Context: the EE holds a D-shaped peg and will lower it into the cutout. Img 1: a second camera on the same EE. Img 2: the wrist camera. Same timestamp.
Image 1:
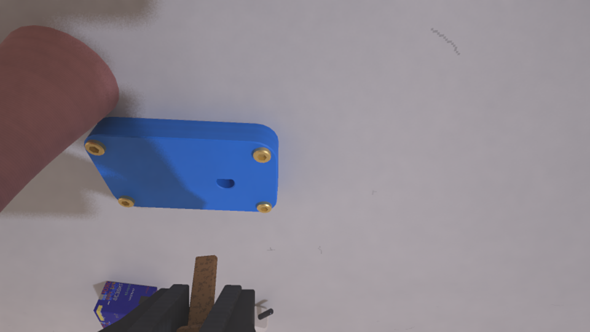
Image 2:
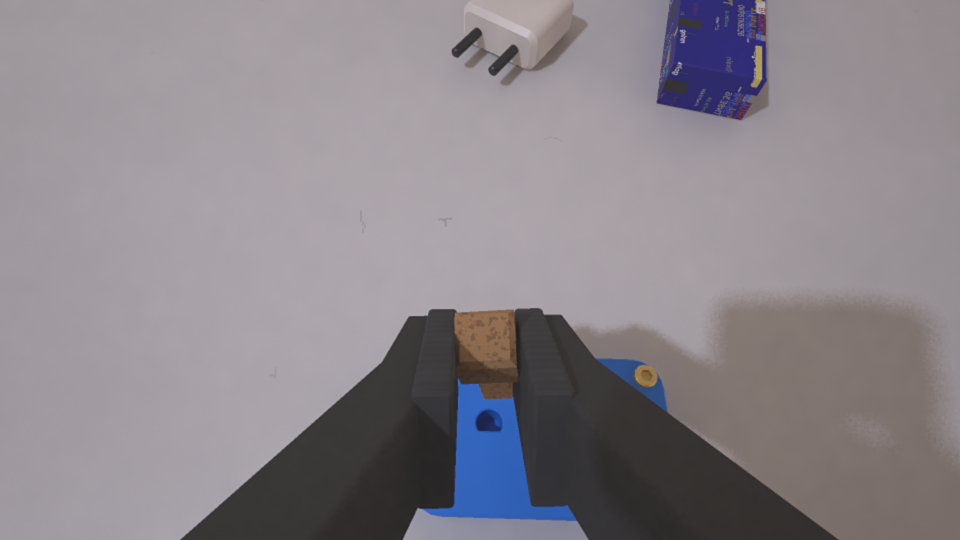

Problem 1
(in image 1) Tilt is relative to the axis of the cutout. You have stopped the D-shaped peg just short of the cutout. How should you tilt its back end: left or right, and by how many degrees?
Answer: Left, 7°
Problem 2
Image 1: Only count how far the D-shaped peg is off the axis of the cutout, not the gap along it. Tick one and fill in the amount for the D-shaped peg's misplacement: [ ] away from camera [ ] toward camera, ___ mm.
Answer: Away from camera, 0.8 mm
